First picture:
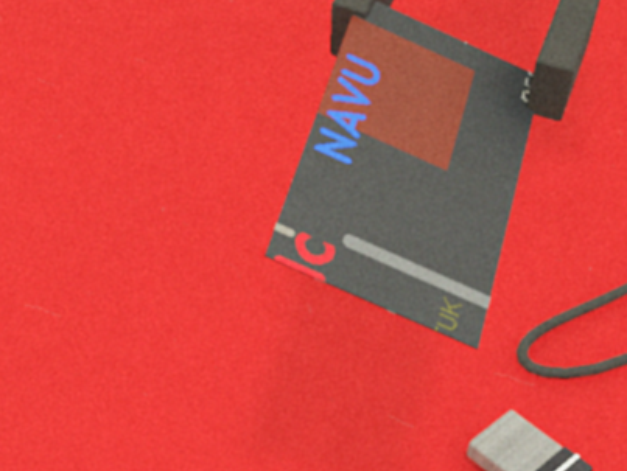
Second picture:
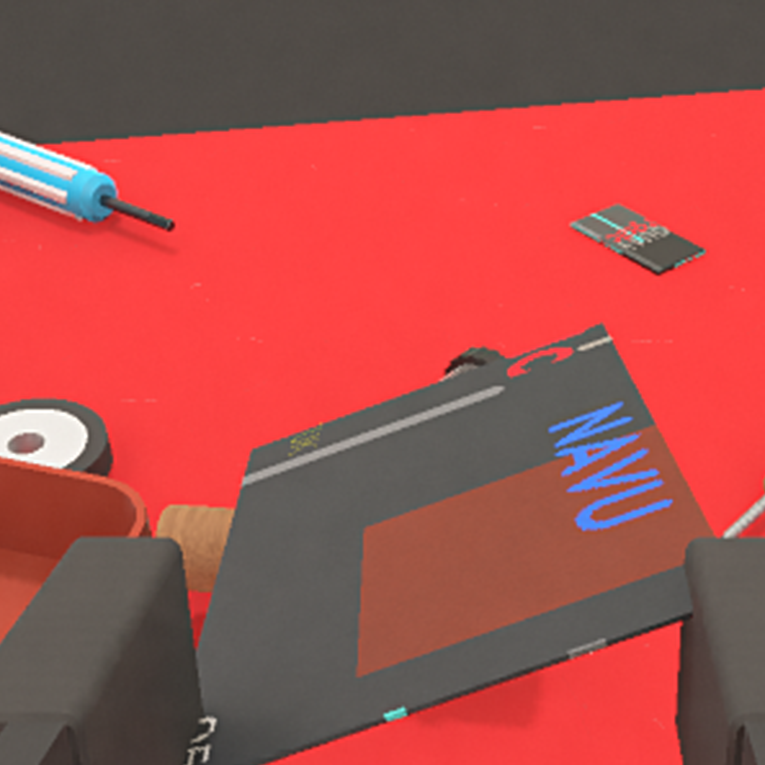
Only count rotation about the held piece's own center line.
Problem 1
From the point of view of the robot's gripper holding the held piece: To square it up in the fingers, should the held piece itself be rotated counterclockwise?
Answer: no
